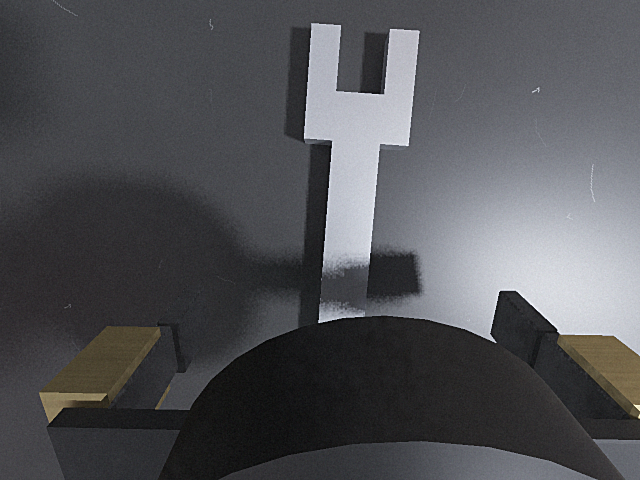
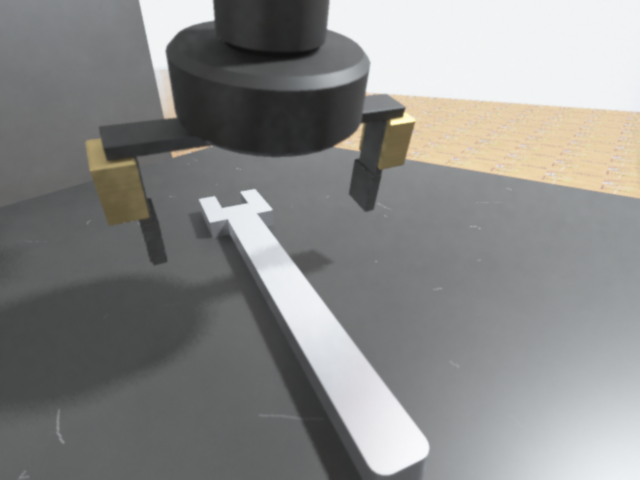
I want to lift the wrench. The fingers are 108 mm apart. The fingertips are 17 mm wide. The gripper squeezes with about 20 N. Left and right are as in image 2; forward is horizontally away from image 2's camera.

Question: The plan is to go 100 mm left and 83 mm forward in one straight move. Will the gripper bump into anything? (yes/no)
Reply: no
